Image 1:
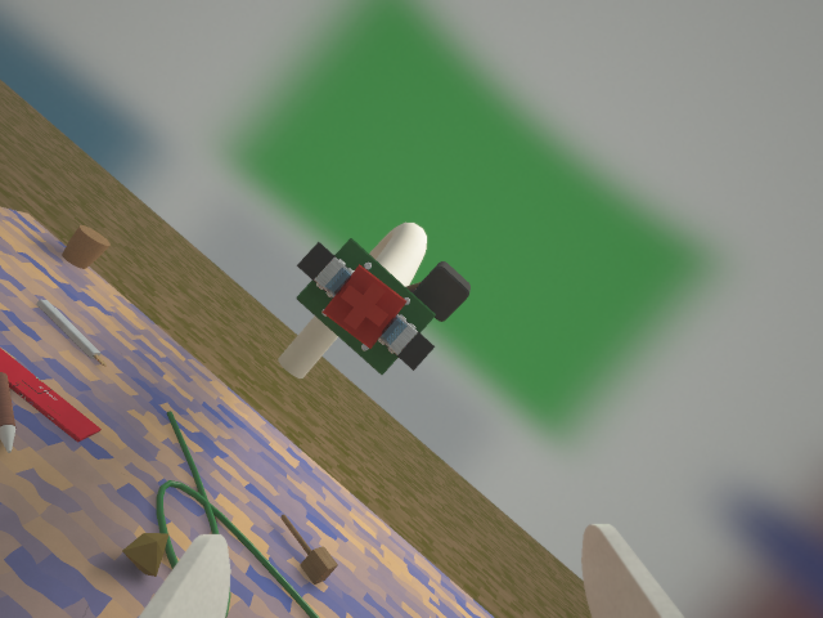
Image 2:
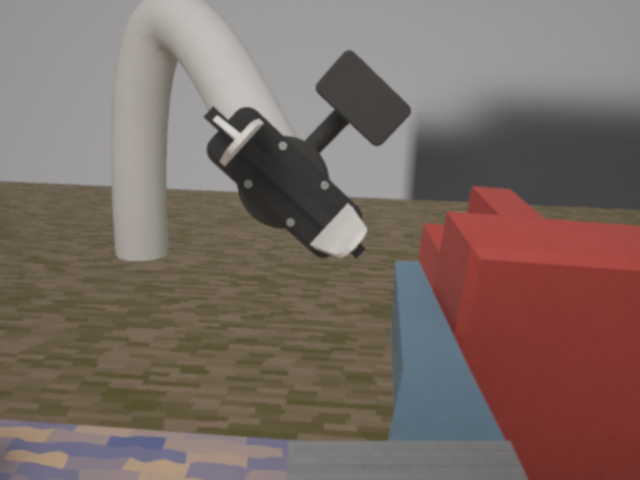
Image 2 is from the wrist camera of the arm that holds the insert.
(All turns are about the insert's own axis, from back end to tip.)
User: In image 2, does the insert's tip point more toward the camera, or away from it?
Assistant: away

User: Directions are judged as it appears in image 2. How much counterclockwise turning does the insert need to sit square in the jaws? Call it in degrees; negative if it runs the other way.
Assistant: 5

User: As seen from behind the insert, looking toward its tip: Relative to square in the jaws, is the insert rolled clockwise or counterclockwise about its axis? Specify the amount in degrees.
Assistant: clockwise, 5°

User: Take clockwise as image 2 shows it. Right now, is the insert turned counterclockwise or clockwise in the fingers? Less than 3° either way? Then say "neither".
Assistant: clockwise

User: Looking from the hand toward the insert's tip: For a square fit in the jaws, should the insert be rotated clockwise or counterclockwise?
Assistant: counterclockwise
